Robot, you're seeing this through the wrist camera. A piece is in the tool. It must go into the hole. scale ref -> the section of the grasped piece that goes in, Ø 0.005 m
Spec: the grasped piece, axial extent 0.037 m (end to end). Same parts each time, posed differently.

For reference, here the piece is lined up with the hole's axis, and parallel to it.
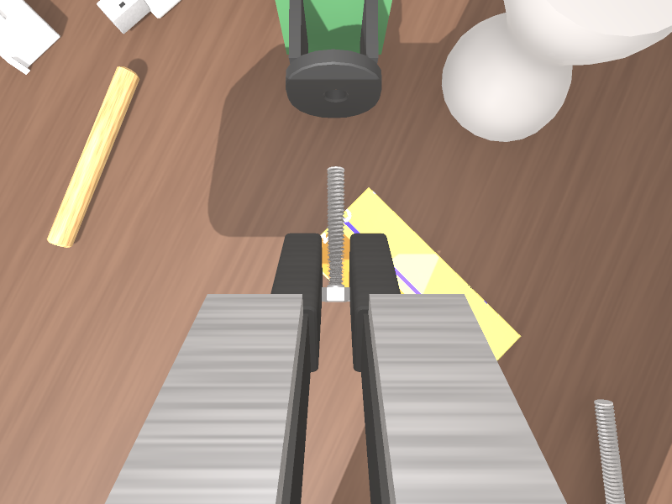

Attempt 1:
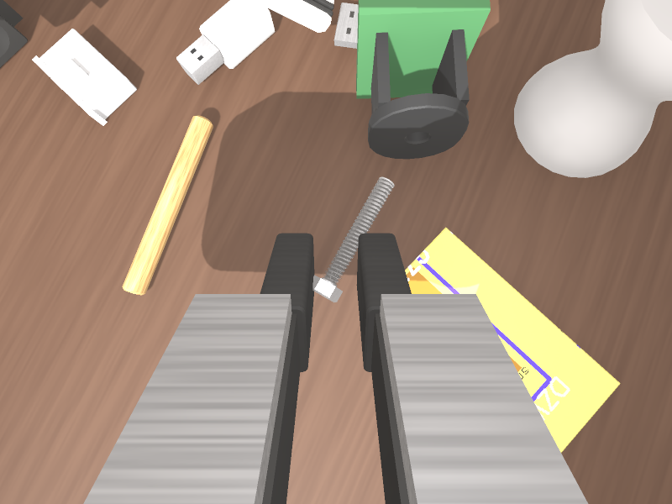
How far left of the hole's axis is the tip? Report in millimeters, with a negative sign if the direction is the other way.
9.0

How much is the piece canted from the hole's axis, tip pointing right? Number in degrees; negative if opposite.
30

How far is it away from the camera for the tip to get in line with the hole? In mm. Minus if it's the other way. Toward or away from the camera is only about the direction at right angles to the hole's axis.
-0.6
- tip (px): [387, 181]

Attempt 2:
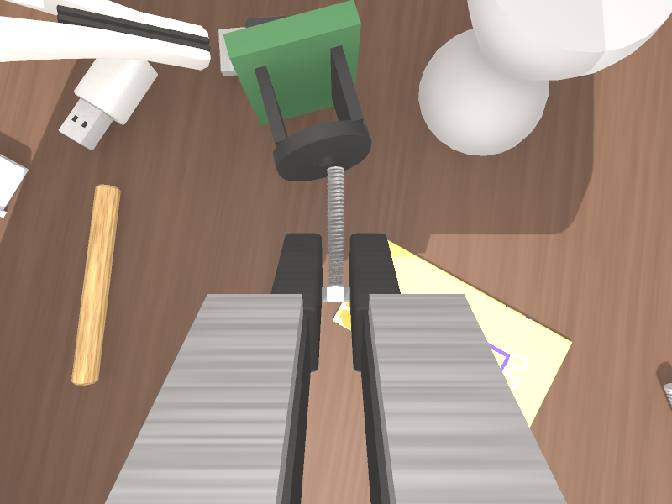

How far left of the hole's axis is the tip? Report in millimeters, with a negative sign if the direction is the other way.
-1.8

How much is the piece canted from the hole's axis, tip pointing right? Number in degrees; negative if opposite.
16

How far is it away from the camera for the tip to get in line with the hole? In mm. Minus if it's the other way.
-2.0
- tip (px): [335, 168]

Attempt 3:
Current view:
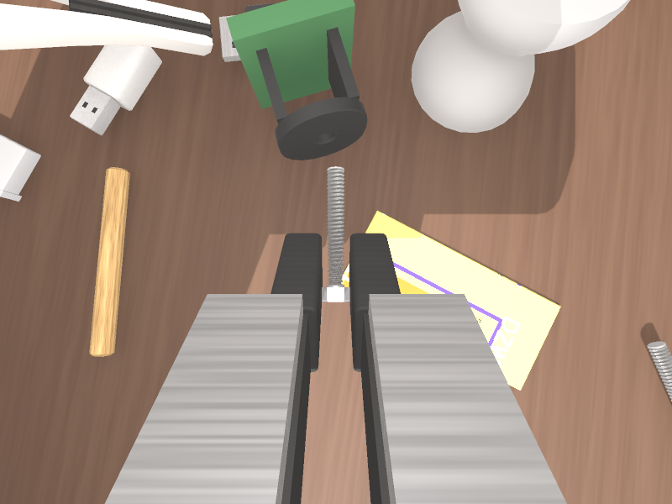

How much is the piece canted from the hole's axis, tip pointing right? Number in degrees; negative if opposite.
17

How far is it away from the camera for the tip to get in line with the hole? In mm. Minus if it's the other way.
3.8
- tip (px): [335, 168]

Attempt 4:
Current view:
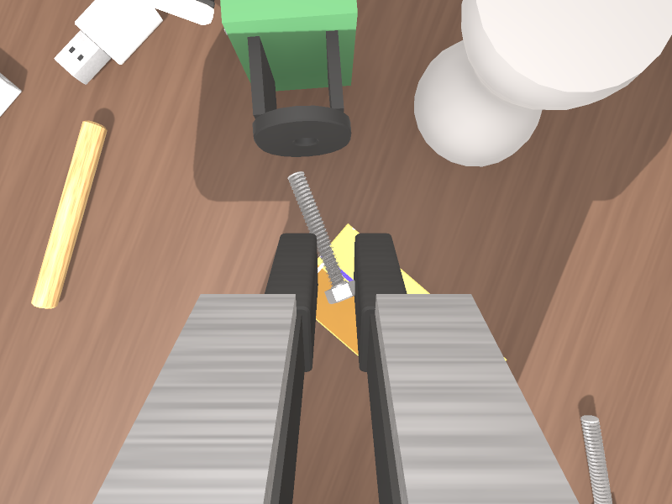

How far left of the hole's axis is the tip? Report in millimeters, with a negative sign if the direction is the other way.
3.5

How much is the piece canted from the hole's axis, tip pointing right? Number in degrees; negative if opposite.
-17

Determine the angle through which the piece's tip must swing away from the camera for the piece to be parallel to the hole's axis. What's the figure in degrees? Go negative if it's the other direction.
-2

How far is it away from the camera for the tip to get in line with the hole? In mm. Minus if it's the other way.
0.5
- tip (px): [295, 174]

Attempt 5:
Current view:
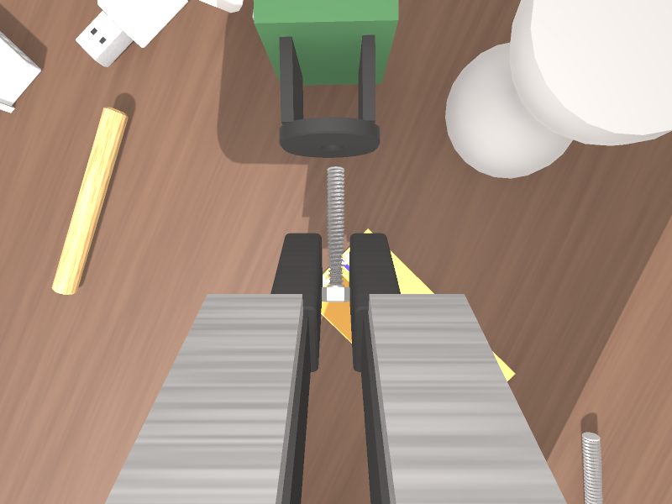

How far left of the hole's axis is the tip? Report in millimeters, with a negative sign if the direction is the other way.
-0.9

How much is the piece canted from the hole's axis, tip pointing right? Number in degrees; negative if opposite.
1

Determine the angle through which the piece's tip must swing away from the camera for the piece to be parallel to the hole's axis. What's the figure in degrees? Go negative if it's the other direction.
-8

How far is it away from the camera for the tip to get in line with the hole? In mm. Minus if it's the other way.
-2.8
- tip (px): [335, 168]

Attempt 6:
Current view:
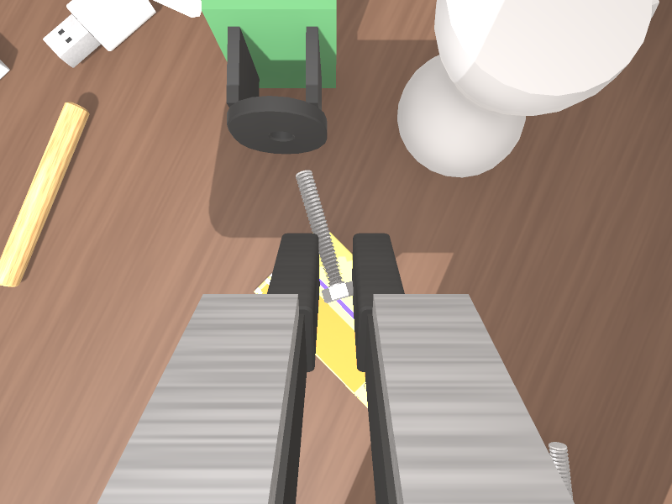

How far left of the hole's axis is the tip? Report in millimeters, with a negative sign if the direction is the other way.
-6.2

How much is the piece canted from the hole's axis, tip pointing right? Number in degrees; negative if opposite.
-16

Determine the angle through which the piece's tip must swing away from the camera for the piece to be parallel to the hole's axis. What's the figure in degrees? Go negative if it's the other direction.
-5

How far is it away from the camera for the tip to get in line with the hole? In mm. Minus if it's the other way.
-1.7
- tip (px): [303, 173]

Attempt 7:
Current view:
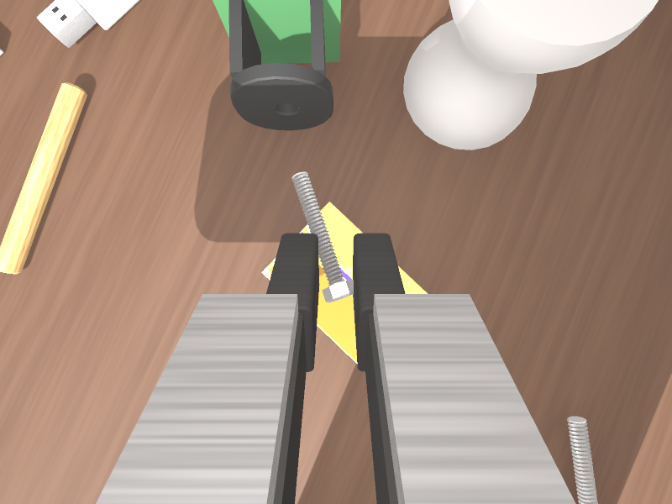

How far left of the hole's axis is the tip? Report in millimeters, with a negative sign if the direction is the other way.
-3.2

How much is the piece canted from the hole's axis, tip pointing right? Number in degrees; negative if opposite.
-17

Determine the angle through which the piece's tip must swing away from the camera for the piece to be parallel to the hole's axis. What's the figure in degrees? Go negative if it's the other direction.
-7

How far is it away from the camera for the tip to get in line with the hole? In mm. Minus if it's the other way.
-6.5
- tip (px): [299, 175]
